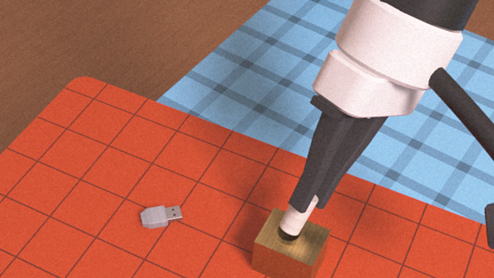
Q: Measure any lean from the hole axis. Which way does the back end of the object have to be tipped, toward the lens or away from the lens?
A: Toward the lens
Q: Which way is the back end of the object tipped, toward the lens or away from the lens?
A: Away from the lens
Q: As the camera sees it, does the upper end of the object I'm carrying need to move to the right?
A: No
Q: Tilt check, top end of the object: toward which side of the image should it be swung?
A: Left
